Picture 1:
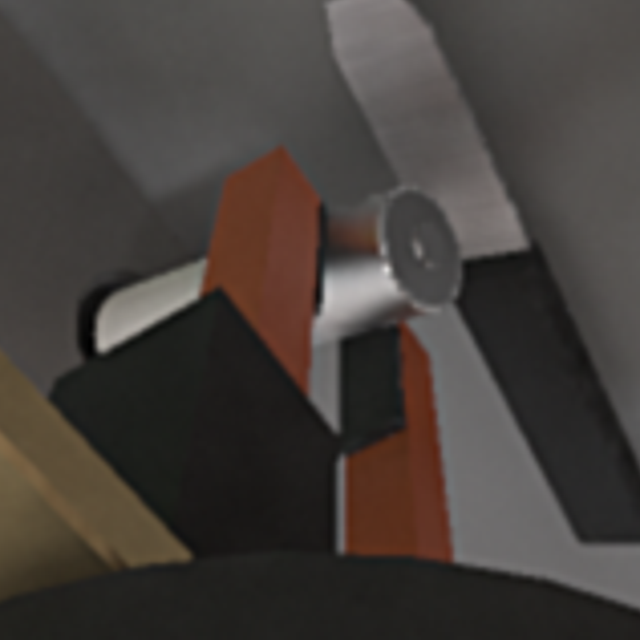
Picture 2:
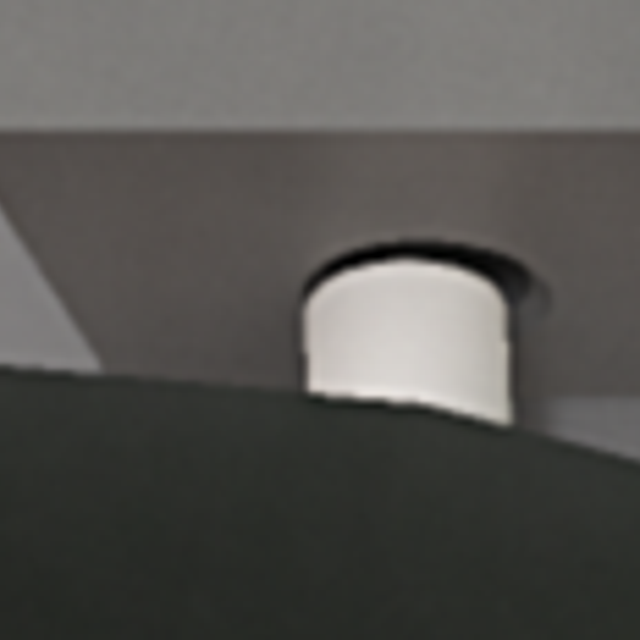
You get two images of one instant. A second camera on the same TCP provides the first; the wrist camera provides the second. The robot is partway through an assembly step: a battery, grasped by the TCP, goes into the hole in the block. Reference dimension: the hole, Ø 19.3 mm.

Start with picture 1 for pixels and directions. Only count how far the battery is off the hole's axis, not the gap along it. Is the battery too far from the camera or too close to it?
Too far from the camera, by 1.3 mm.

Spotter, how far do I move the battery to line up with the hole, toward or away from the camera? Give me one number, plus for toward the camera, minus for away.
+1.3 mm

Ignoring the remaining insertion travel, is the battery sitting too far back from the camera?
Yes.

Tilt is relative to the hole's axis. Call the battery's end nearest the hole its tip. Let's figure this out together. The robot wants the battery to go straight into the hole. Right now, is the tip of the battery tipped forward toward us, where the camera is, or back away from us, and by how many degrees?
Back away from us, 2.7 degrees.

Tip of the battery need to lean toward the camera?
Yes

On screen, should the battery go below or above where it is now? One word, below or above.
above

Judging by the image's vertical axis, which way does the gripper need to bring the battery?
Up

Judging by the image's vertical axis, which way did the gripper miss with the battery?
Down
